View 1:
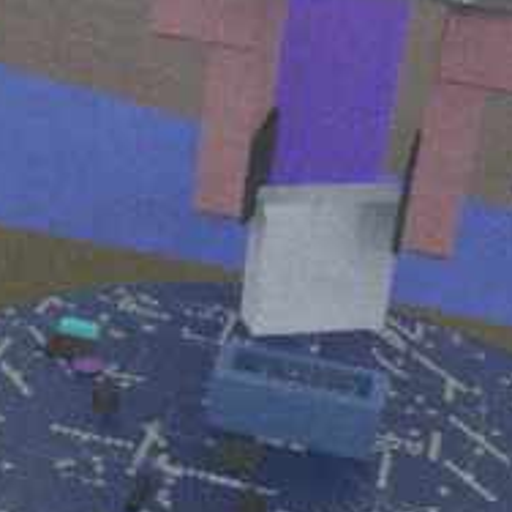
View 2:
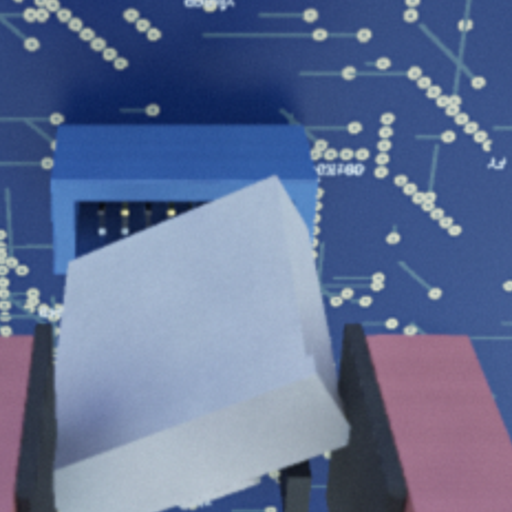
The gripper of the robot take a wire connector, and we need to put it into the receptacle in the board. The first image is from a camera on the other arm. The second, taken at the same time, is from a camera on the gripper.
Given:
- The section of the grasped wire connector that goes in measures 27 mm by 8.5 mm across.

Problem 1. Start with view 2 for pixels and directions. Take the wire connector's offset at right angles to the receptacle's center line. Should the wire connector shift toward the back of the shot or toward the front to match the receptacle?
Toward the back

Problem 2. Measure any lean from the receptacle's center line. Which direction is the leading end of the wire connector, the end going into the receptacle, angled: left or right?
right

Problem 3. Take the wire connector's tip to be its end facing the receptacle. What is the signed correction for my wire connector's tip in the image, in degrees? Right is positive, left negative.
-1.6°

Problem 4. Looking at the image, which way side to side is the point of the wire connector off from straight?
Right

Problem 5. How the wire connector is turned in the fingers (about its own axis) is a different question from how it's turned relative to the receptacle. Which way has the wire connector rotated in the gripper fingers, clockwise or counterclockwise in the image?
Counterclockwise

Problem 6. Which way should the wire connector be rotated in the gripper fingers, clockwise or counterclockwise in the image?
Clockwise

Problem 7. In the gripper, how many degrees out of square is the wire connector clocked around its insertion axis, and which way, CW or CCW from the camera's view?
29.0° CCW

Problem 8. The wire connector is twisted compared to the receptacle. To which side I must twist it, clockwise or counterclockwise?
Clockwise
